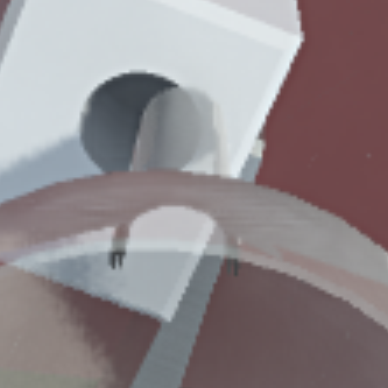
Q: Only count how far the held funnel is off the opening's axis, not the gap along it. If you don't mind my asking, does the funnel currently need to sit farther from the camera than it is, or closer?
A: farther

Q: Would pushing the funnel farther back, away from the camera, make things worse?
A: No

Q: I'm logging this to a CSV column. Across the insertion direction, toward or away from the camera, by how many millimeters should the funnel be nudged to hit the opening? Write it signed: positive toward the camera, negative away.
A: -1

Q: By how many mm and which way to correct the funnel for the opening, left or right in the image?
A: 5 mm left

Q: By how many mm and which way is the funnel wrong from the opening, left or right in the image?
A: 5 mm right
